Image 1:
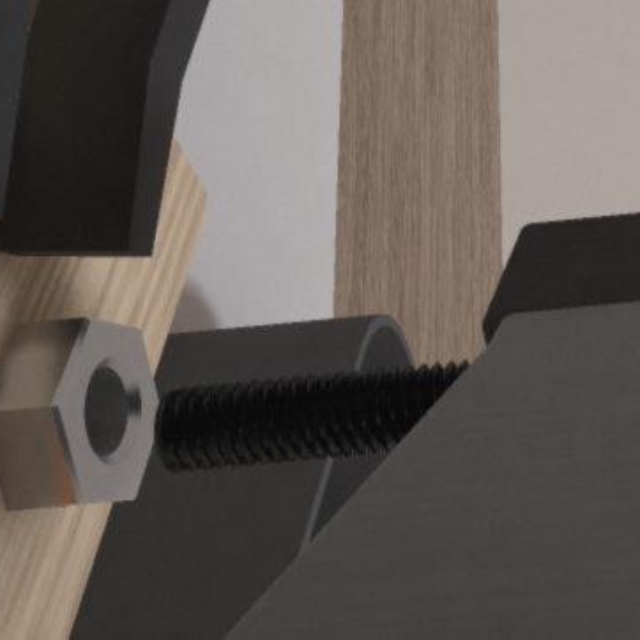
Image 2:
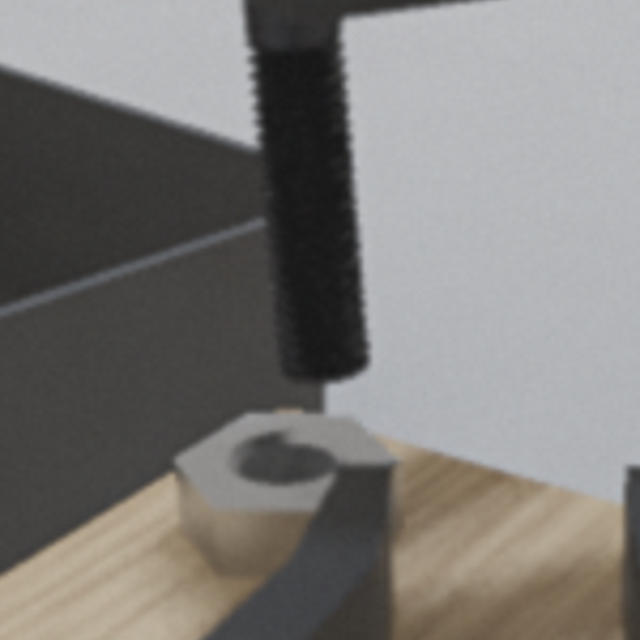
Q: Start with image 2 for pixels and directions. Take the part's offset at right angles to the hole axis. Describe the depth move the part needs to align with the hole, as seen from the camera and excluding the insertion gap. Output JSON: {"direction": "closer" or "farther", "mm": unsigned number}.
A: {"direction": "closer", "mm": 2.0}
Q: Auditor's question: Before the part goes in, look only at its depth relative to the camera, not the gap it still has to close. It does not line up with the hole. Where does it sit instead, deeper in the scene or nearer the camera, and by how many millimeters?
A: Deeper in the scene, 2.0 mm
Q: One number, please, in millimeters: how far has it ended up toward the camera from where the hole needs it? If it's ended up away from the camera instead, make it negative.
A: -2.0 mm
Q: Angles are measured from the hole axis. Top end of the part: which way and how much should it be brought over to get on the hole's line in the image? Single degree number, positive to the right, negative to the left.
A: 2.0°
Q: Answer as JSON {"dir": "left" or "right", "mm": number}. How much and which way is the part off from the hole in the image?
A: {"dir": "right", "mm": 3.5}
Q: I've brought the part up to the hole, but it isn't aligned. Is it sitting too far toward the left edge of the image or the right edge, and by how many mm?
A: The right edge, 3.5 mm
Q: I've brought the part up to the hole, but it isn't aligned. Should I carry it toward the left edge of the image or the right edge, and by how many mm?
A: The left edge, 3.5 mm
